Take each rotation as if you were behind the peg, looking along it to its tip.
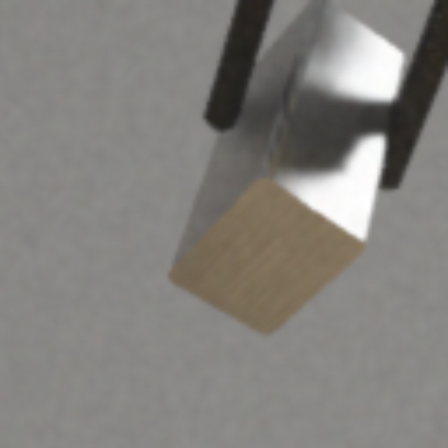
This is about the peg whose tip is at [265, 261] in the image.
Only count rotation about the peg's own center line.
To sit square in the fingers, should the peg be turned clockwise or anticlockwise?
clockwise
